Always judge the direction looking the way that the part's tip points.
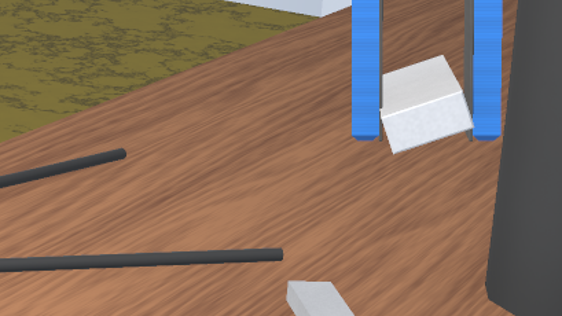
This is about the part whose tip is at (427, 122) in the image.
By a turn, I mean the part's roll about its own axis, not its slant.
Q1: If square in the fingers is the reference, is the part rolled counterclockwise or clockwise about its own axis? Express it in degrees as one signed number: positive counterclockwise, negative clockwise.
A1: -19
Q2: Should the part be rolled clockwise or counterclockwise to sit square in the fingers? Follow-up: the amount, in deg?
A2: Counterclockwise, 19 degrees
